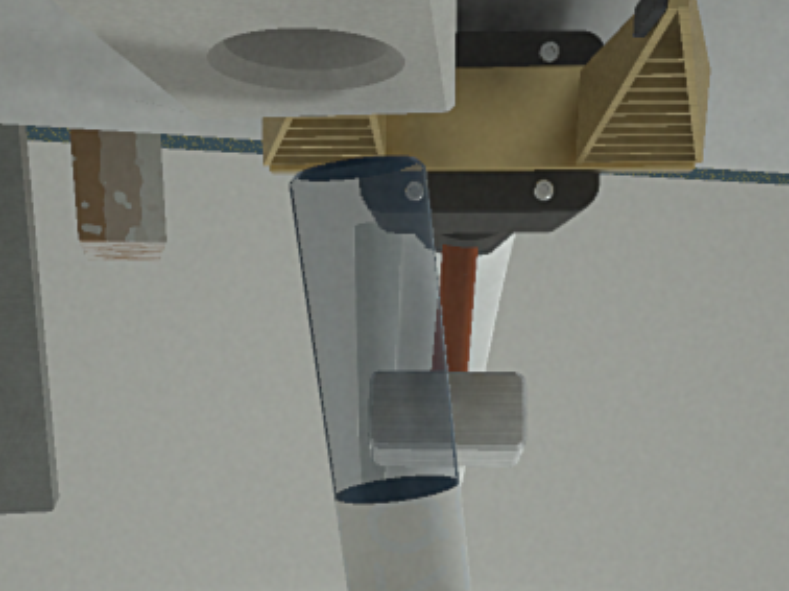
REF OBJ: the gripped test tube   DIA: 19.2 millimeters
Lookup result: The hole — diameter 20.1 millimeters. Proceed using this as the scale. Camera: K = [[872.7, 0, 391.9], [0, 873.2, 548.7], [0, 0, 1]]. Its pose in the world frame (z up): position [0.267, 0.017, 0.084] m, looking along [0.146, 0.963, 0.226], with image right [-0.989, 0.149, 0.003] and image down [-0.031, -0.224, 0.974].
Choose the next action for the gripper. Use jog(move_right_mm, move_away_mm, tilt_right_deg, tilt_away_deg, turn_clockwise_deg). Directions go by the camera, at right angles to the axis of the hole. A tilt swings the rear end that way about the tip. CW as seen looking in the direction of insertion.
jog(-6.2, -12.2, -7, -2, 0)
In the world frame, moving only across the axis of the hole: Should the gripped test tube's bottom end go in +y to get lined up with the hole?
No
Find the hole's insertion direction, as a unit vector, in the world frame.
[0.00, 0.00, -1.00]
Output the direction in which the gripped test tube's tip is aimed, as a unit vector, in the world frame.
[0.12, -0.05, -0.99]
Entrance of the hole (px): [306, 62]
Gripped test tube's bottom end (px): [356, 169]
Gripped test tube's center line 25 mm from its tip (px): [379, 352]
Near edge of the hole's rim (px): [303, 34]
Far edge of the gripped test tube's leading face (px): [354, 178]
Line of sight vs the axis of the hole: 74.0°
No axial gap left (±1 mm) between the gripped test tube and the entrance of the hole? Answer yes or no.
No
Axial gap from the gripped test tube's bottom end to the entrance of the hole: 10 mm
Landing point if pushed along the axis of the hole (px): [355, 91]
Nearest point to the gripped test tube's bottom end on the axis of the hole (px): [308, 149]
